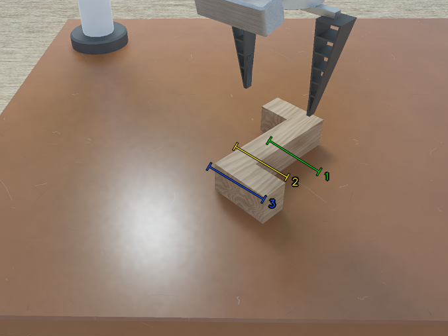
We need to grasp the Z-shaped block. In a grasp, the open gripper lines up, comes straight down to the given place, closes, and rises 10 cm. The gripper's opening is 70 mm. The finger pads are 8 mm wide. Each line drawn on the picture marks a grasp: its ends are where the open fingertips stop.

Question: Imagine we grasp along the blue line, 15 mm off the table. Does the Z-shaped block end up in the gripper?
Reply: No
